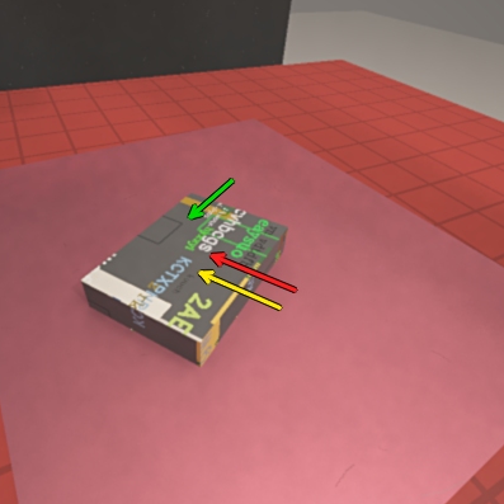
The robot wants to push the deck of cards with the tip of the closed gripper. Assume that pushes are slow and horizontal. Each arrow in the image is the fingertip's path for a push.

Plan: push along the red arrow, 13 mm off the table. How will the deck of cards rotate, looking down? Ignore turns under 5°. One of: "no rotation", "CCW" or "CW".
CCW
